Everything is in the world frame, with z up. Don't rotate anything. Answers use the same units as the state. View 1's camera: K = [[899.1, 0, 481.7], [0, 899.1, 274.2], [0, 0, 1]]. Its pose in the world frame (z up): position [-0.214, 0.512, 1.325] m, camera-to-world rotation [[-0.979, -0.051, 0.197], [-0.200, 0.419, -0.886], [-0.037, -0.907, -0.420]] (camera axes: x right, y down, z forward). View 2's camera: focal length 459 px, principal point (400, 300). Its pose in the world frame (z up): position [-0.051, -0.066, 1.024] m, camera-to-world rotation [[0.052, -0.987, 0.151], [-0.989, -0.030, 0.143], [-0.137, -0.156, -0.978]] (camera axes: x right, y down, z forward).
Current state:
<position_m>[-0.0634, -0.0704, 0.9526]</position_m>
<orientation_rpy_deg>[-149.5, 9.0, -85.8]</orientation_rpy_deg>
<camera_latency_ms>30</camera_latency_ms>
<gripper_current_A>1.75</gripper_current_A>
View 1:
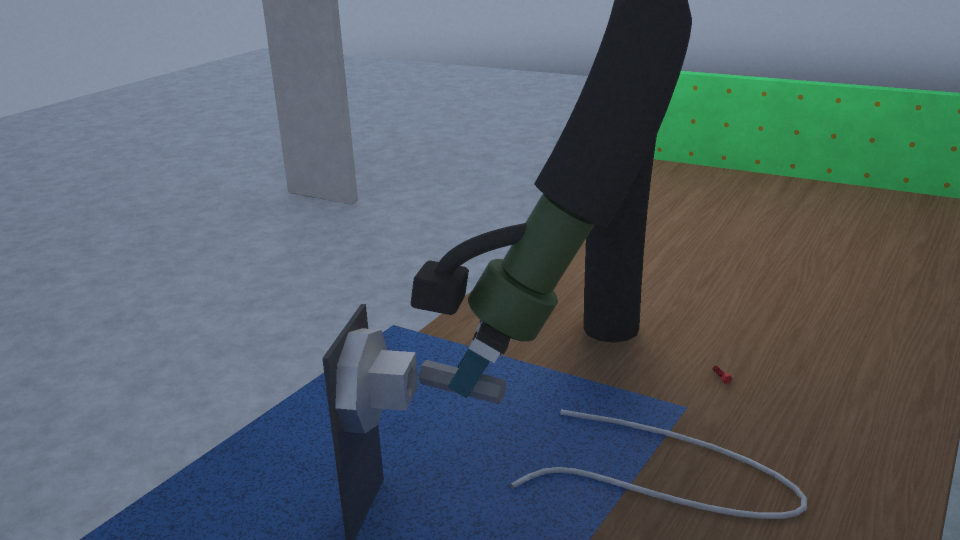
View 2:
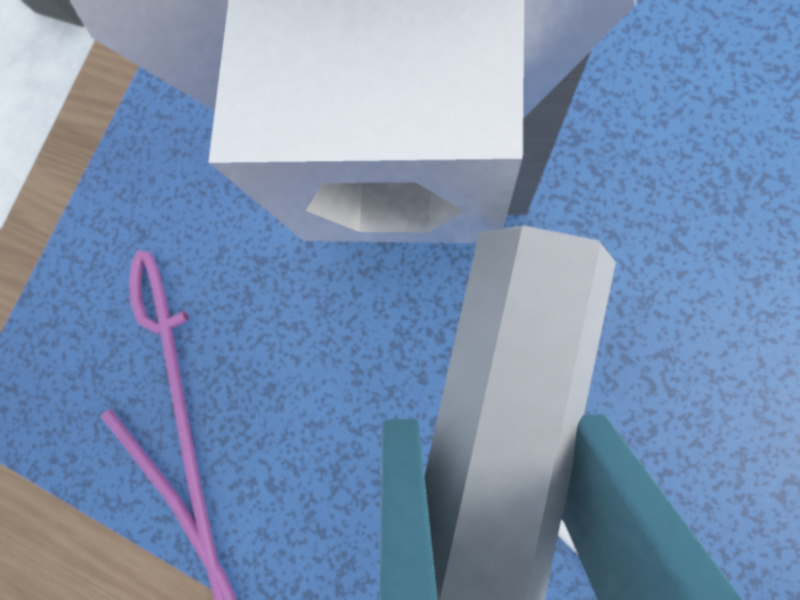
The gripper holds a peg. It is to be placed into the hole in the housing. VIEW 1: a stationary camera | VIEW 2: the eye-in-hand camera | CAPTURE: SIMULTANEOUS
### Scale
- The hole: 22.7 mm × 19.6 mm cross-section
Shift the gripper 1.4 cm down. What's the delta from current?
[0.0000, 0.0000, -0.0140]
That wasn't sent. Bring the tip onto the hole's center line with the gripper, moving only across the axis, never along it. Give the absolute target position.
[-0.0634, -0.0473, 0.9577]
